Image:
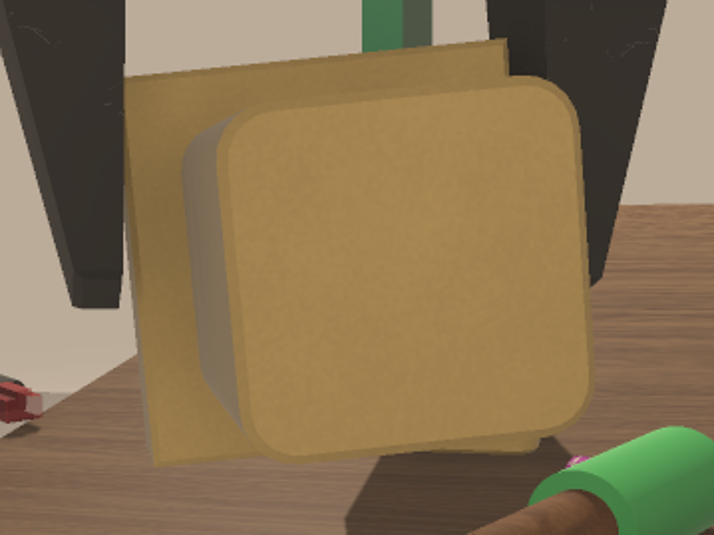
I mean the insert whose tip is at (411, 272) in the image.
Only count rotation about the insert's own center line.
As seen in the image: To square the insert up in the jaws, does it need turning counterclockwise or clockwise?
Clockwise
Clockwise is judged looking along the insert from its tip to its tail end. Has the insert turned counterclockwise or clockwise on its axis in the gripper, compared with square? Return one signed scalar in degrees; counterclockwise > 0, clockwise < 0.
7.0
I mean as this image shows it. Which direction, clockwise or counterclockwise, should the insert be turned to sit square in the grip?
Clockwise
